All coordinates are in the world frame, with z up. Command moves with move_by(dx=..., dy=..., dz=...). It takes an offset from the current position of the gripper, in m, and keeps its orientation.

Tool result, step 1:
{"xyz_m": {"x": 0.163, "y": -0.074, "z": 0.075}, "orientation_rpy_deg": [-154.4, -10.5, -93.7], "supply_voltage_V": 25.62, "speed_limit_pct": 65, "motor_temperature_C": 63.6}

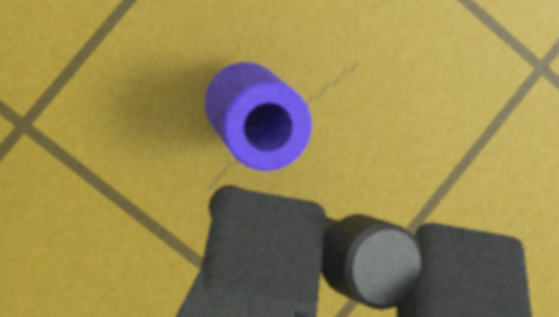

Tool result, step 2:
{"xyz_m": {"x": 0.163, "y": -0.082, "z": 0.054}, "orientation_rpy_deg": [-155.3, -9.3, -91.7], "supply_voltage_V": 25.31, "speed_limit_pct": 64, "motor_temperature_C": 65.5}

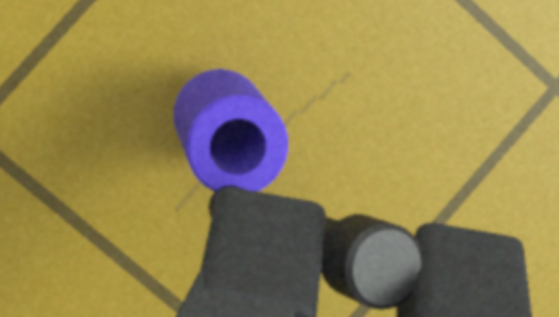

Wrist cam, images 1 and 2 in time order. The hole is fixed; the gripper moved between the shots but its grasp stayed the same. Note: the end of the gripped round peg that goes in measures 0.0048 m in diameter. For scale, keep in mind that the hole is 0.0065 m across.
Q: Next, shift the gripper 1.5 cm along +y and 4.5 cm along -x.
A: move_by(dx=-0.045, dy=0.015, dz=0.000)
